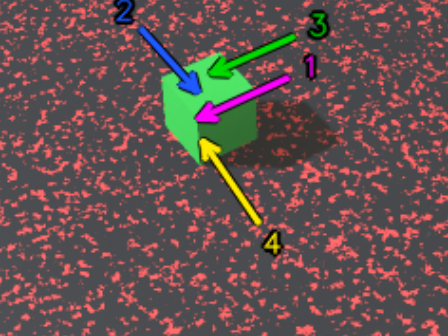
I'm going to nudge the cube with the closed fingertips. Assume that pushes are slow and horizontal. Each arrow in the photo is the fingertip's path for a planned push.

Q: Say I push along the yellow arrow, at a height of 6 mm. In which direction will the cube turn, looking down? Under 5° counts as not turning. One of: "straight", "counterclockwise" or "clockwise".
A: clockwise

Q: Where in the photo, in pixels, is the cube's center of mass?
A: (209, 108)

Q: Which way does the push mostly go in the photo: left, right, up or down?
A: up

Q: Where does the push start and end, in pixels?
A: From (258, 222) to (203, 141)
